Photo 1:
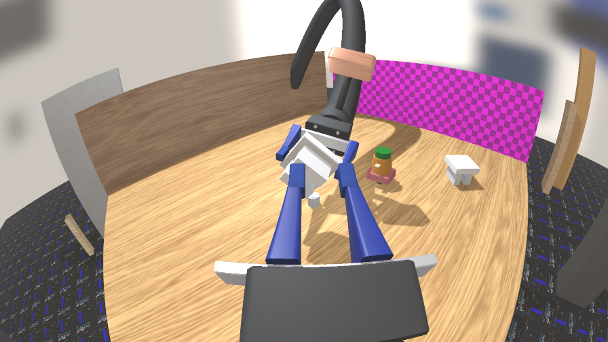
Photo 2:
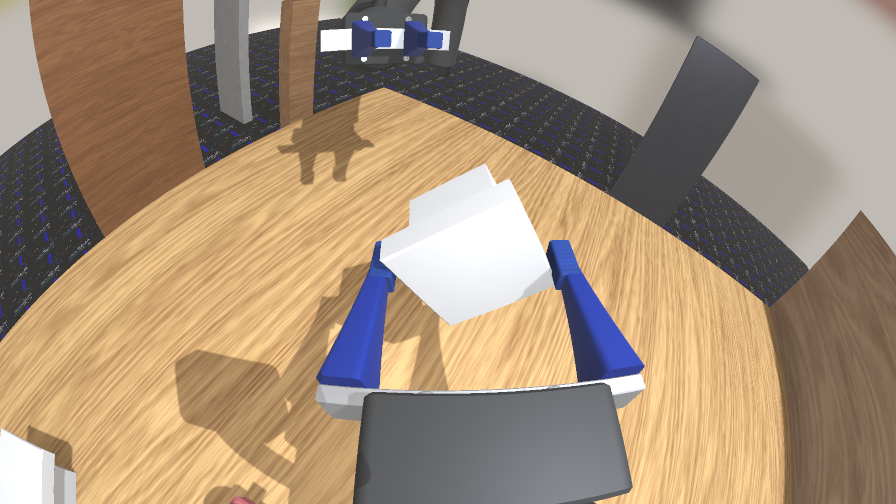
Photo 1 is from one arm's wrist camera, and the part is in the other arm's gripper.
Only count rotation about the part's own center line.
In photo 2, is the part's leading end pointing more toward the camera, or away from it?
Away
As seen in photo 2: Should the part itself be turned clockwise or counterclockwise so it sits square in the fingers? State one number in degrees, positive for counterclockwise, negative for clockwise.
-28.1
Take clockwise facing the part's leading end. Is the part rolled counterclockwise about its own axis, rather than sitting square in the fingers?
No
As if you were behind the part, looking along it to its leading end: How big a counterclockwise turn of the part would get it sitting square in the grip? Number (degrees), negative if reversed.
-28.1
